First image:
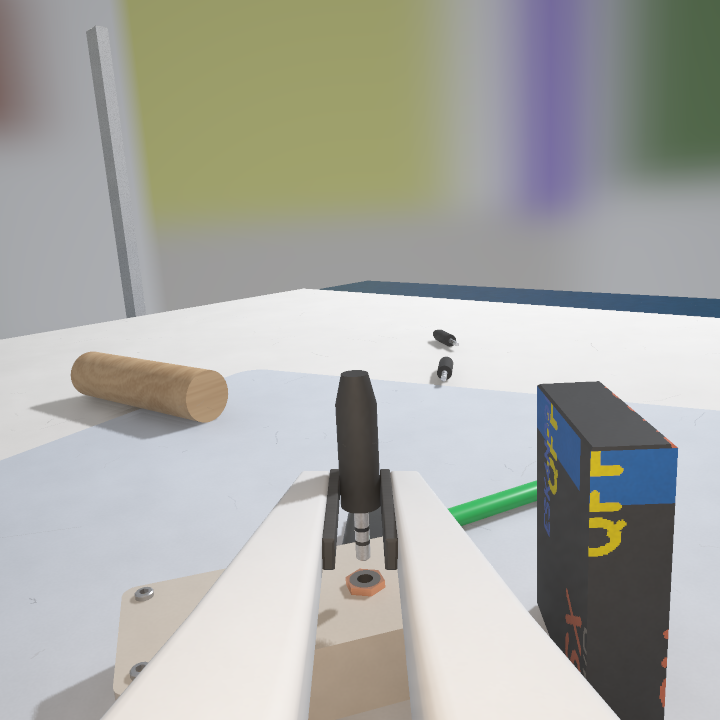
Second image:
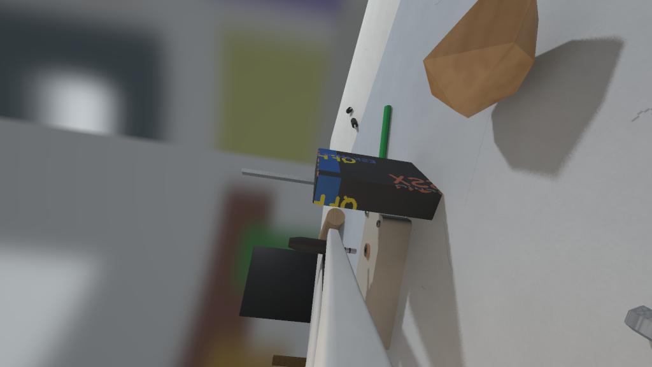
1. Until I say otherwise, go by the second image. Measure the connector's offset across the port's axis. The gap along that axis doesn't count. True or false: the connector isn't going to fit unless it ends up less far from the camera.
False
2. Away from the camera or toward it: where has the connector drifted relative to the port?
Toward it
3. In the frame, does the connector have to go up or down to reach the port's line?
It has to go up in the frame.
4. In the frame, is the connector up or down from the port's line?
It's down from the line in the frame.
